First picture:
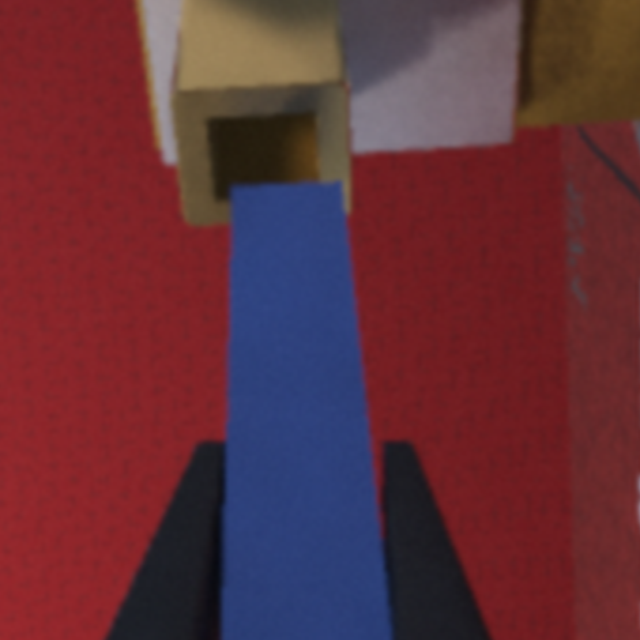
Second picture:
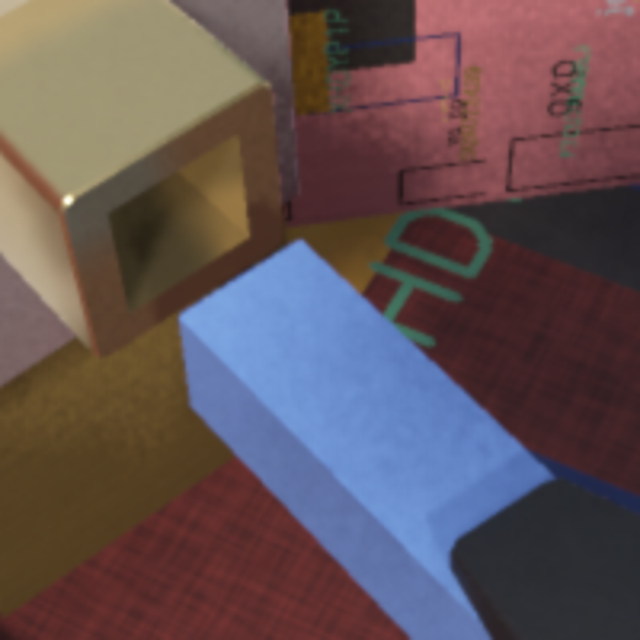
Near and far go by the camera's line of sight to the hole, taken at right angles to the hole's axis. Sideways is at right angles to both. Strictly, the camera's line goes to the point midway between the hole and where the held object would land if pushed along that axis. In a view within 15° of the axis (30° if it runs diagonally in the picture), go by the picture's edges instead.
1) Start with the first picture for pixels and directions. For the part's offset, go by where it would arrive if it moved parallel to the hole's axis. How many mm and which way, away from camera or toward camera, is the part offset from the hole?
1.6 mm away from the camera.
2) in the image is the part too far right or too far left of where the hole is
too far right
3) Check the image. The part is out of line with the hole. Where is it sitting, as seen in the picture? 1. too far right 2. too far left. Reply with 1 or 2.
1
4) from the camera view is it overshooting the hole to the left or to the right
to the right
